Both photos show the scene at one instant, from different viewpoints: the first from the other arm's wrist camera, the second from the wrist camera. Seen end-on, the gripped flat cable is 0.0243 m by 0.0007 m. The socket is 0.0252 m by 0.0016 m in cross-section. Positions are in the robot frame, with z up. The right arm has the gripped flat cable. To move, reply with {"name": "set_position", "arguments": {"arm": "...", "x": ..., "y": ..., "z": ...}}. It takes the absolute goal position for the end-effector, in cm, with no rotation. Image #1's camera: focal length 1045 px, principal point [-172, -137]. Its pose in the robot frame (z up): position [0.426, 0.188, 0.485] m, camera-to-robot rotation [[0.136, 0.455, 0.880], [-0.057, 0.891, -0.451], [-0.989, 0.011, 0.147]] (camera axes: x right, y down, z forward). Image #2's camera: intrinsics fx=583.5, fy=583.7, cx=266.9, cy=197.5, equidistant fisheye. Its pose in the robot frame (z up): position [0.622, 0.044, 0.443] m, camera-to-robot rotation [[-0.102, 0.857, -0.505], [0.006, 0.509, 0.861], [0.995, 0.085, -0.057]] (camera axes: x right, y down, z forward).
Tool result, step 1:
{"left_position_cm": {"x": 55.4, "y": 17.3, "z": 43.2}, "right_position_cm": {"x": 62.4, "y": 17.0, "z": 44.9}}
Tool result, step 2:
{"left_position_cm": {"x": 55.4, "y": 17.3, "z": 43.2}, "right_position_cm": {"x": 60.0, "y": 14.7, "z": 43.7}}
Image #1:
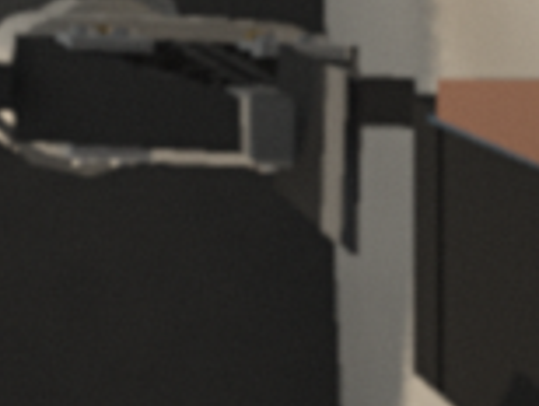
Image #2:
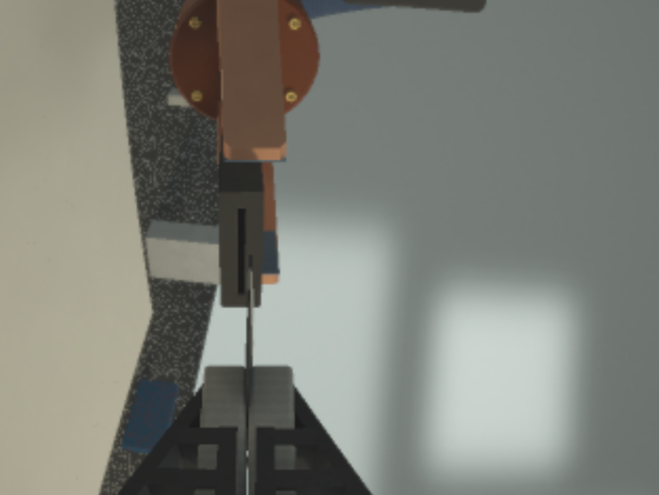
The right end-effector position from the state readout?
{"x": 60.0, "y": 14.7, "z": 43.7}
